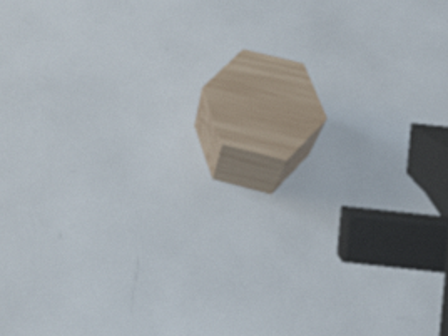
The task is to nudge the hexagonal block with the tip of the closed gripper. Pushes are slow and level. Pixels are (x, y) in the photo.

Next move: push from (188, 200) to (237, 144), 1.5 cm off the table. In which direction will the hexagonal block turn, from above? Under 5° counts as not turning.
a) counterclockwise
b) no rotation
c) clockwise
b
